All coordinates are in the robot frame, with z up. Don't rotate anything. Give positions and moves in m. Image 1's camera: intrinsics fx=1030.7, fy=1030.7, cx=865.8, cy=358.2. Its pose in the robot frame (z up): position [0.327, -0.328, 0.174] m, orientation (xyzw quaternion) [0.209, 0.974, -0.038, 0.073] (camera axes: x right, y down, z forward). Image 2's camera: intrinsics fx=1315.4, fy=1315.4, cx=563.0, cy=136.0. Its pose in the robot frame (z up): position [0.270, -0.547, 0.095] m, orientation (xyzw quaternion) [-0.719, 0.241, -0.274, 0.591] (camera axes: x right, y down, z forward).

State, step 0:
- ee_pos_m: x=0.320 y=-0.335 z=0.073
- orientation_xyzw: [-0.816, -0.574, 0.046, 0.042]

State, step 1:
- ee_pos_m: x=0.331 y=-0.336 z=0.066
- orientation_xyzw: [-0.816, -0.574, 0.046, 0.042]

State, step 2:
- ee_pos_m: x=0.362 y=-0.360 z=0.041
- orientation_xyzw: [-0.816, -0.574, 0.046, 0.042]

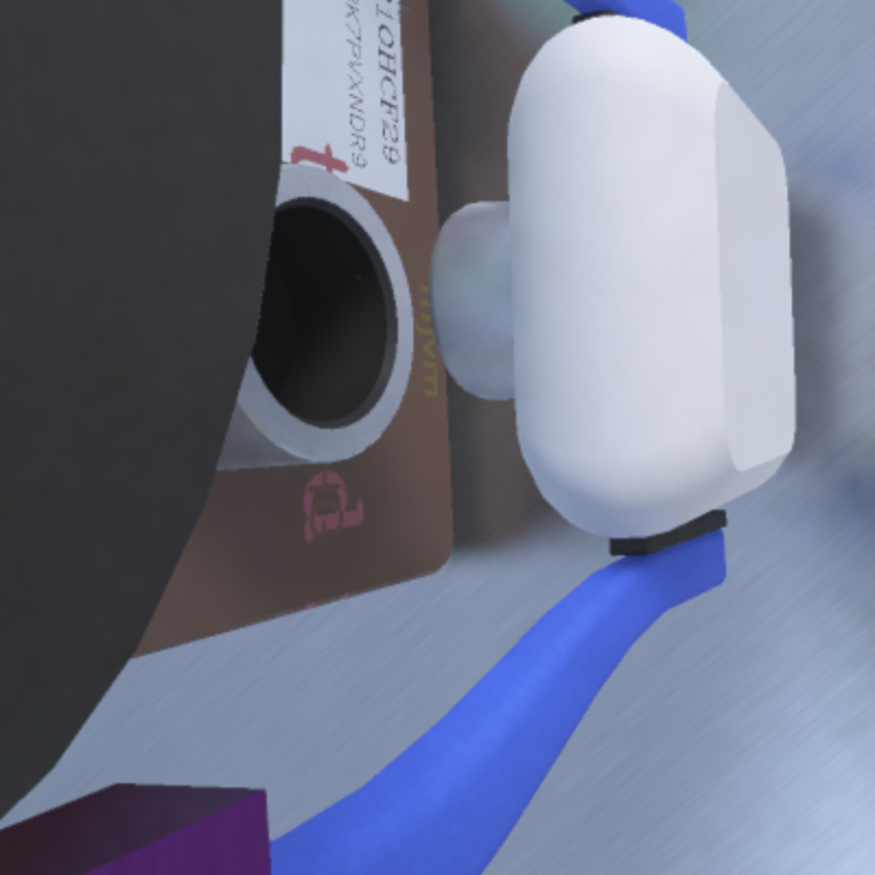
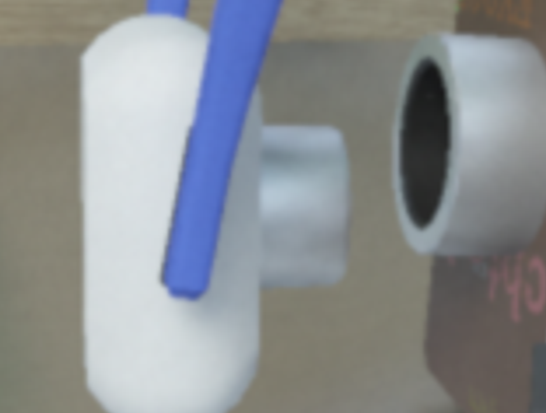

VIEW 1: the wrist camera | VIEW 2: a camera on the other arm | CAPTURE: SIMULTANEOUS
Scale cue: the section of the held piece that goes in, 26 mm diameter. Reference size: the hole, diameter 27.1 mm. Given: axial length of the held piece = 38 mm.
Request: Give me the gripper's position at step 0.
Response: x=0.320 y=-0.335 z=0.073
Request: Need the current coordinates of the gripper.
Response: x=0.362 y=-0.360 z=0.041
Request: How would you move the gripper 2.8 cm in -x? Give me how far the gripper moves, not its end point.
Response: x=-0.028 y=0.000 z=0.000
